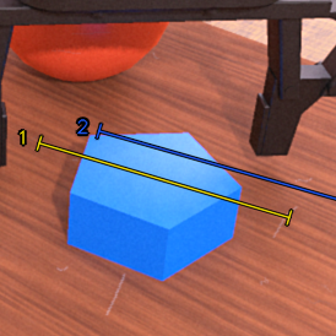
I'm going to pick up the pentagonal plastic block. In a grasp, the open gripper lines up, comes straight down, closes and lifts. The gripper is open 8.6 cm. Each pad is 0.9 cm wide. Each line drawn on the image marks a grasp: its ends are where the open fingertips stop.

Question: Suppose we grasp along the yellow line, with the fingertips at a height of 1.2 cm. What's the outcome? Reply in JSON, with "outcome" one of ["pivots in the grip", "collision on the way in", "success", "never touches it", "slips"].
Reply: {"outcome": "success"}
